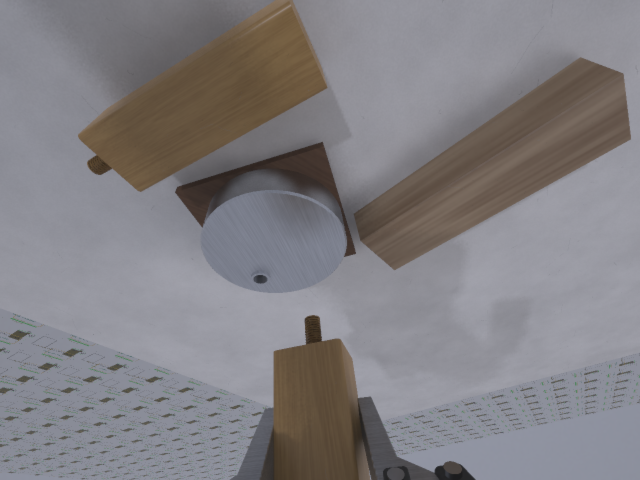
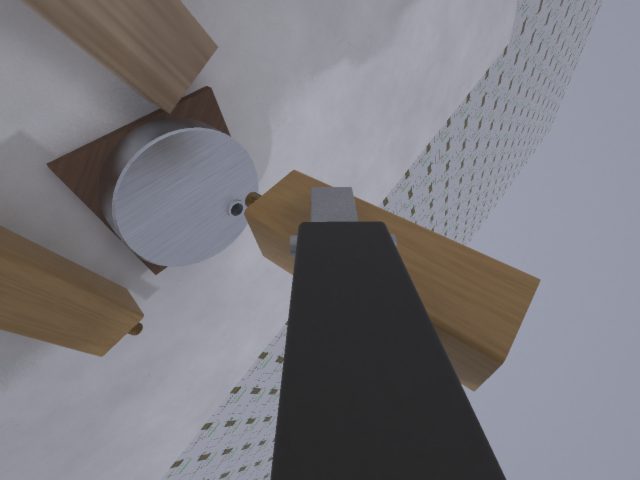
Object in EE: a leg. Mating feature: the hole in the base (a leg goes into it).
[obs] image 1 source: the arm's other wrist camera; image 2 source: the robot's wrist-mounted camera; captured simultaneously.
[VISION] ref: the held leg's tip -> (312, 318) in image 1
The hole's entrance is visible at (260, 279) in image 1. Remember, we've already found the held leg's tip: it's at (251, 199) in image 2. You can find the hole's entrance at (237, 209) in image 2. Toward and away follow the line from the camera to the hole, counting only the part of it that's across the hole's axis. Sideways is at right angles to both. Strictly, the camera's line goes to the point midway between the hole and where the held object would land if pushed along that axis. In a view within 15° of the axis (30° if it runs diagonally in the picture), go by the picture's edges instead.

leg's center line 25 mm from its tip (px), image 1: (316, 370)
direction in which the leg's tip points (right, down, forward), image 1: [-0.09, -0.76, 0.65]
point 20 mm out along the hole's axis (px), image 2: (256, 224)
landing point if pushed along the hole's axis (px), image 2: (209, 170)
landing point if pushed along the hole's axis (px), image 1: (308, 262)
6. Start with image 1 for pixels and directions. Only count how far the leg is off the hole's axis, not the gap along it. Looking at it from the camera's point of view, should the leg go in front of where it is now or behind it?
behind
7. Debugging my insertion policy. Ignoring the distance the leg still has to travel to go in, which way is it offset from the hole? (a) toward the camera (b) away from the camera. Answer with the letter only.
a
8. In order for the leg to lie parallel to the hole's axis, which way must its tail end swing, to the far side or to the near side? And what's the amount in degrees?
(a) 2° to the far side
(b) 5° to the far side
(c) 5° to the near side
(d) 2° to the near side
c
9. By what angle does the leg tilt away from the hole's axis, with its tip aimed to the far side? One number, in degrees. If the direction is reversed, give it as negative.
-5
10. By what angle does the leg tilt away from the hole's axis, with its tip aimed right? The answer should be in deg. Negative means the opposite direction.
-1
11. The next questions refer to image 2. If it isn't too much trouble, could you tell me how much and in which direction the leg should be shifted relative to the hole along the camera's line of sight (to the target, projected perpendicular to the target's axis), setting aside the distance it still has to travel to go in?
31.0 mm away from the camera
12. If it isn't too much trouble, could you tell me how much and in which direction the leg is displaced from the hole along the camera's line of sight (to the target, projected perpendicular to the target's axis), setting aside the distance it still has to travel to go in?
31.0 mm toward the camera
